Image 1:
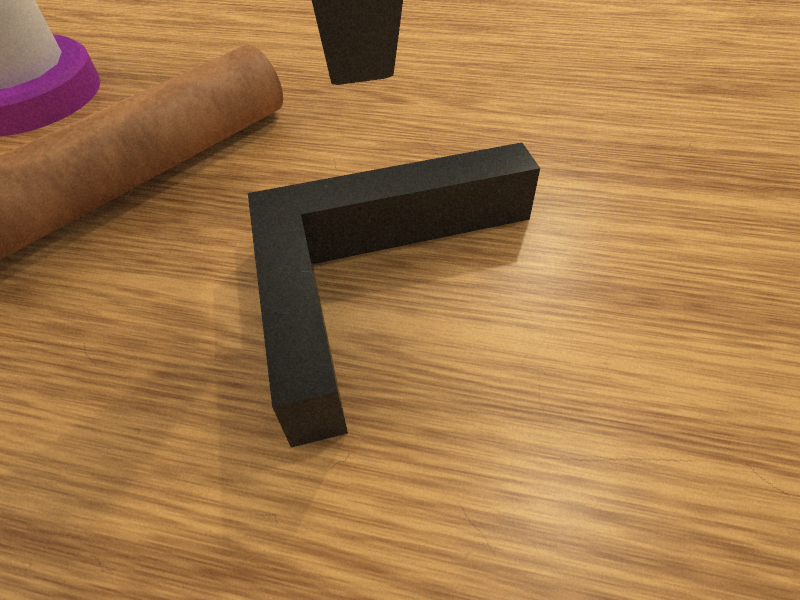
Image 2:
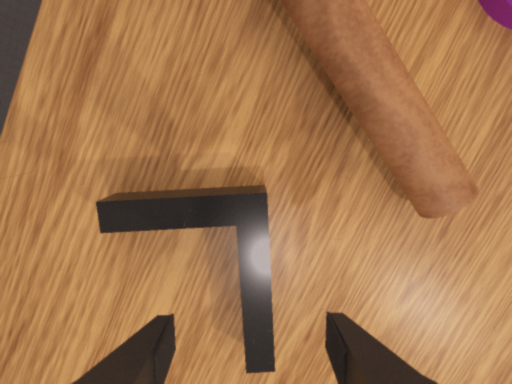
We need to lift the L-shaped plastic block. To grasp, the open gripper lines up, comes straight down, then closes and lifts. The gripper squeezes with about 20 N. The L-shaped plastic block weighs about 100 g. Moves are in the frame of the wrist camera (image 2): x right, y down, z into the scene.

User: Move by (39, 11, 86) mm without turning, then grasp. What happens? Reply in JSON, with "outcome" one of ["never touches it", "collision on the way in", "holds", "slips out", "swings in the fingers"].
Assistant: {"outcome": "collision on the way in"}

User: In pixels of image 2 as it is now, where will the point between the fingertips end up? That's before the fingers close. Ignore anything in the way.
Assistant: (309, 292)

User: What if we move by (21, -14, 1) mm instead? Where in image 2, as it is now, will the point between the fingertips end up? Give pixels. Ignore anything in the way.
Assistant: (300, 296)

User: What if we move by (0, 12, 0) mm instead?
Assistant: (251, 358)

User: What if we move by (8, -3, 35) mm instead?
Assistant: (266, 296)

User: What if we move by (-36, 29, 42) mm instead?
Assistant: (185, 350)

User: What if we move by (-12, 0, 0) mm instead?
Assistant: (220, 330)

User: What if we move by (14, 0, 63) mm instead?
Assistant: (275, 286)

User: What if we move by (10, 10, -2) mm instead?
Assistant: (274, 357)

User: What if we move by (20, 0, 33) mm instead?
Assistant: (290, 303)
